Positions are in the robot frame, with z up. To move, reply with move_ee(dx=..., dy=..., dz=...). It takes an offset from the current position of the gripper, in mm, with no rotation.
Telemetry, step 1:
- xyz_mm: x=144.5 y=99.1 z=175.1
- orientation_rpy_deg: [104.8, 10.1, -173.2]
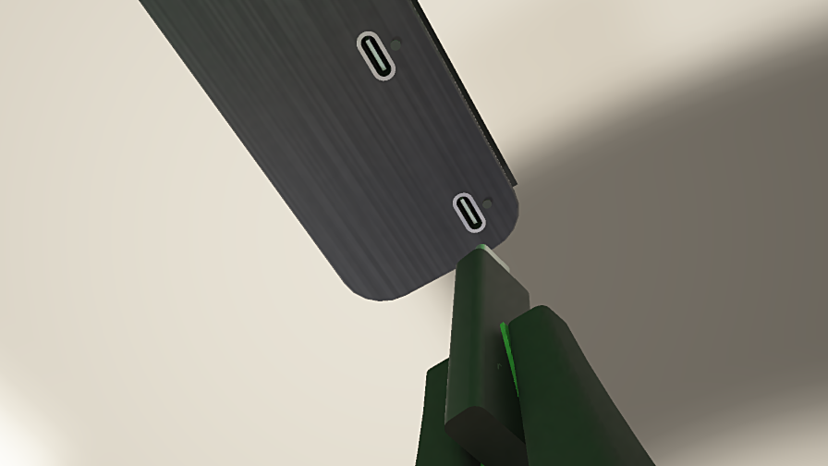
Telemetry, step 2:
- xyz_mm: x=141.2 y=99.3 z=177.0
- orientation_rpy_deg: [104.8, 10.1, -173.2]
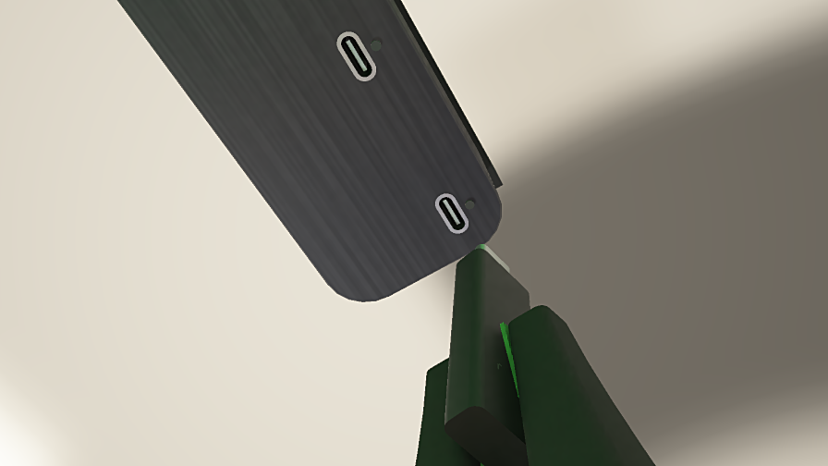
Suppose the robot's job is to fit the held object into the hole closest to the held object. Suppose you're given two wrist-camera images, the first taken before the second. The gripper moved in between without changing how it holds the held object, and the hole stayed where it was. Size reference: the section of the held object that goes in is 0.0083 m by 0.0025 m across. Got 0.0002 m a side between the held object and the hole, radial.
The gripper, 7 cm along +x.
move_ee(dx=70.0, dy=0.0, dz=0.0)
